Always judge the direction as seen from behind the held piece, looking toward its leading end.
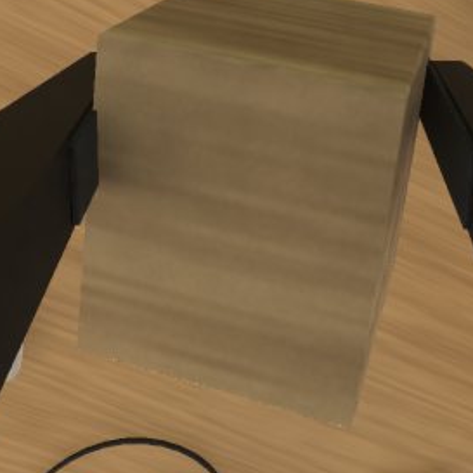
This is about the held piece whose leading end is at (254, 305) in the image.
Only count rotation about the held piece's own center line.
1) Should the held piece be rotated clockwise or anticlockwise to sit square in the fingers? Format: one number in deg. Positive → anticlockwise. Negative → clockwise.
16
